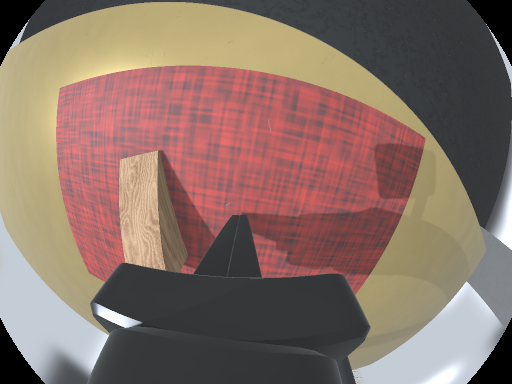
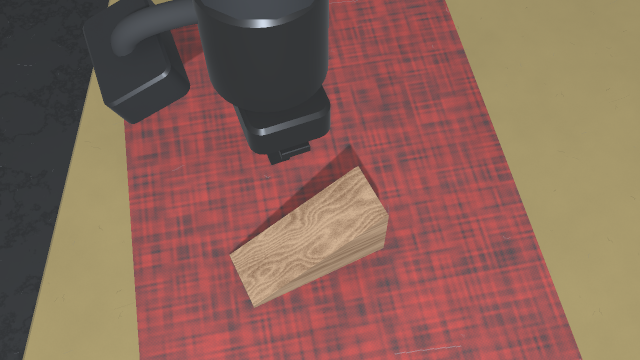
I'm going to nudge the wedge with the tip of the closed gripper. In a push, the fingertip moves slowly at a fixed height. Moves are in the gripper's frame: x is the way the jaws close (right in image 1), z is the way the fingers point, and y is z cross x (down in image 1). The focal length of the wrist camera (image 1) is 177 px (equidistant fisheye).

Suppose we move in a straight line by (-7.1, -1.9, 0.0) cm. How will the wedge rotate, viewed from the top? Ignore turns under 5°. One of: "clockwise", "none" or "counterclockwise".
counterclockwise
